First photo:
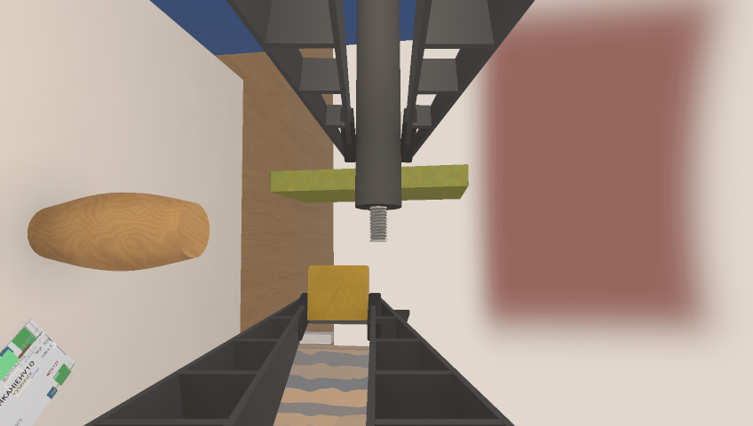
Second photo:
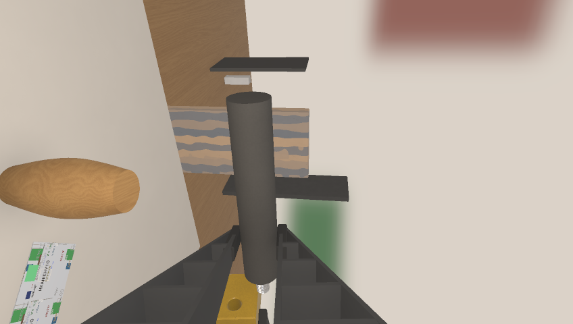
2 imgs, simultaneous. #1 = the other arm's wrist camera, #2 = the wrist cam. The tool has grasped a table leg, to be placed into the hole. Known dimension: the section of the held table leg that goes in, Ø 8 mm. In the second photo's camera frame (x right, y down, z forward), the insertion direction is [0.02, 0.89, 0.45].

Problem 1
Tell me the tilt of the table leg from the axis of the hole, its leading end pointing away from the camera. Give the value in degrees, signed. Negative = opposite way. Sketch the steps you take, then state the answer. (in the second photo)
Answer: If it were straight, the table leg would be seen about 41° from end-on
It's seen about 41° from end-on
Its rear end leans 41 - 41 = 0°
=> 0
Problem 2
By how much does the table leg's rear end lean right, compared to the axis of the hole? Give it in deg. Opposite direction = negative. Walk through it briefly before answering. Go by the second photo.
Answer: Leading end at (263, 288)
50 mm back along its center line: (258, 223)
If it were straight, that would be at (258, 223)
The difference has a component of 0.0 px right
At about 1.87 px/mm, that's 0.0 / 1.87 = 0.0 mm
Its rear end leans asin(0.0 / 50) = 0° that way
=> 0
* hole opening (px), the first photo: (335, 265)
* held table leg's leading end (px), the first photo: (378, 241)
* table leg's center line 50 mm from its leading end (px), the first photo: (378, 129)
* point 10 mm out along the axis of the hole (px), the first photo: (335, 241)
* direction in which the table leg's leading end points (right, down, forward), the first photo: [0.00, 0.99, -0.13]
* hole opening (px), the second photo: (234, 304)
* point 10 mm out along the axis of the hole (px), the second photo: (232, 292)
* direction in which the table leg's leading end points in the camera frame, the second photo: [0.02, 0.89, 0.45]
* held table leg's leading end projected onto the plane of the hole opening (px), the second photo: (264, 300)
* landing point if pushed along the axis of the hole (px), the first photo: (378, 265)
